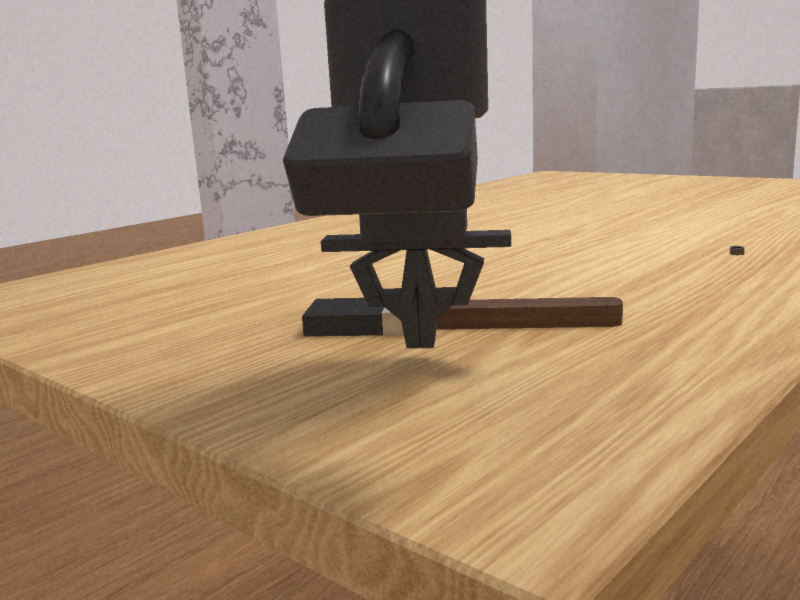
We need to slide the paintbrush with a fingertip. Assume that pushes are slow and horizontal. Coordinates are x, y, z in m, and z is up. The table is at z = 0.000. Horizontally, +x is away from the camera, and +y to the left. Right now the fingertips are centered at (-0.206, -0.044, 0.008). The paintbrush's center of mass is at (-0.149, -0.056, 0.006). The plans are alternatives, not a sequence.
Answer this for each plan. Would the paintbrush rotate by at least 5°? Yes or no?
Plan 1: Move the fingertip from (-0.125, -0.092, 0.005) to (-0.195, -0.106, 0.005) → Yes
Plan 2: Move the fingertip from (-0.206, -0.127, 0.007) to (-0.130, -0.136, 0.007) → Yes
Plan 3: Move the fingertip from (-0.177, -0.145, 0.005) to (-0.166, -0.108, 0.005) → No
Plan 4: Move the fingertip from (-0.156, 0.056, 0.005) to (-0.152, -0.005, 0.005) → No
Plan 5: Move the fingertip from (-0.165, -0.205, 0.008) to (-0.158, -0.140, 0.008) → No
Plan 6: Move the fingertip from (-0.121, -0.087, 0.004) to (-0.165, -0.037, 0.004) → No
